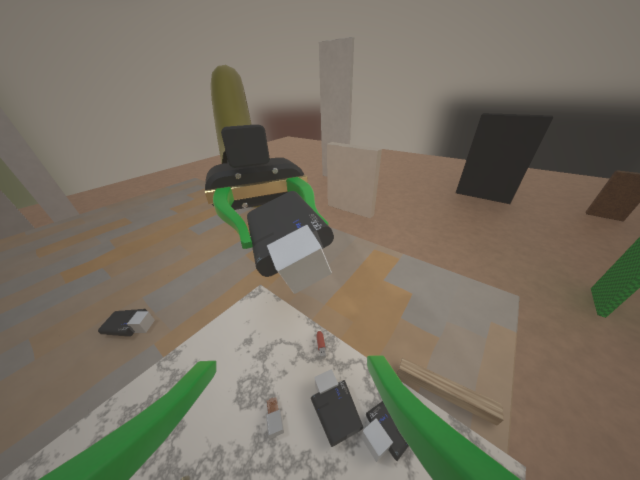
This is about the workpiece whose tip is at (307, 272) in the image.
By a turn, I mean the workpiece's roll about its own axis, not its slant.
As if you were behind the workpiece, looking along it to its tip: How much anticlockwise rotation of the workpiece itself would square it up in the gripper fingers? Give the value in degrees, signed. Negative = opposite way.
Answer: 19
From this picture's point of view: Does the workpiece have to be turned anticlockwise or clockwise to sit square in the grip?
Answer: Clockwise
